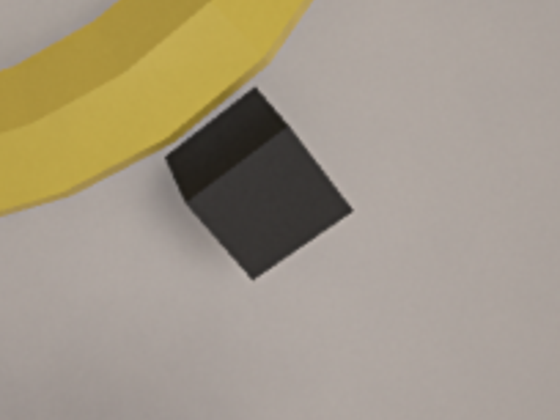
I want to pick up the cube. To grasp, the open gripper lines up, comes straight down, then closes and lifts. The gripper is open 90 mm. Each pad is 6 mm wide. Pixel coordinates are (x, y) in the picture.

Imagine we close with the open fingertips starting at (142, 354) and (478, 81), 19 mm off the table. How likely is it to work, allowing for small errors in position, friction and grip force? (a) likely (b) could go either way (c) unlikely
b
